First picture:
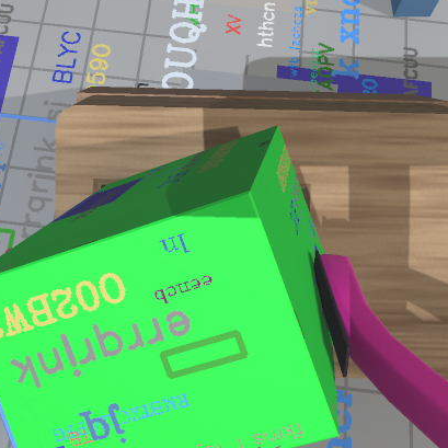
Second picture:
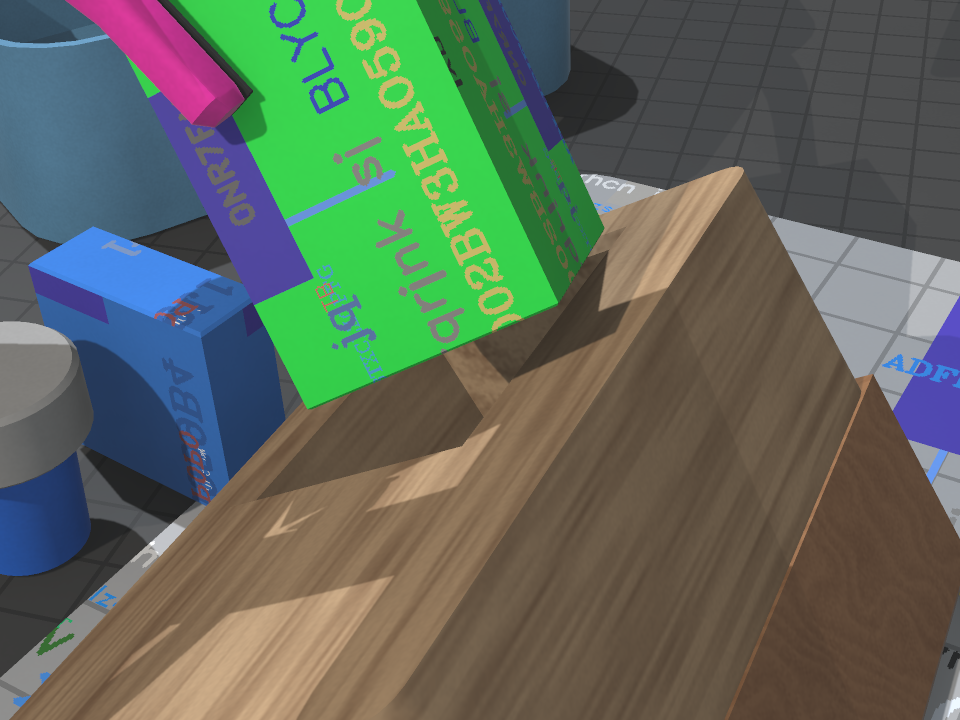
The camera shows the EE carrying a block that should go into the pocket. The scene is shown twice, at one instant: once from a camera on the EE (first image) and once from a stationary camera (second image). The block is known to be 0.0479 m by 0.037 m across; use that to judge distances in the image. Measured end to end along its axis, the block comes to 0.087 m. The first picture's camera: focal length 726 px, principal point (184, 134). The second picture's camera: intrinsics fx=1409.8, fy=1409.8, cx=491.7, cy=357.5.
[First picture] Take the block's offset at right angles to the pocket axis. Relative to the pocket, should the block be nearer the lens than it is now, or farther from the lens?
Farther
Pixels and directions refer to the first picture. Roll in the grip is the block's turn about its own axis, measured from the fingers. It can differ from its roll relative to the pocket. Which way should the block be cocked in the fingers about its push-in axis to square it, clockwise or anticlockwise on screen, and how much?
clockwise, 22°
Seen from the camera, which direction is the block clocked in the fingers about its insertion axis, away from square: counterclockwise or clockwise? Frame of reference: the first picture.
counterclockwise
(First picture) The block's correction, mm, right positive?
-6 mm
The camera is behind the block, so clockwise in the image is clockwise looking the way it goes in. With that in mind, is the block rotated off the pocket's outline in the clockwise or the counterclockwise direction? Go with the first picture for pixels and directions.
It's rotated off in the counterclockwise direction.
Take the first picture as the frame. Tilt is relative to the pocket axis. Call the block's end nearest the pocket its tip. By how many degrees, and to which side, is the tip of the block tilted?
10° to the right
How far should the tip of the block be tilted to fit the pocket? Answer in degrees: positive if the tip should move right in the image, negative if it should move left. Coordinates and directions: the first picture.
-10°
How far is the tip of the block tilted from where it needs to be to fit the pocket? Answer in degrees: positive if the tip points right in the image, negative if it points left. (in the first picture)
+10°
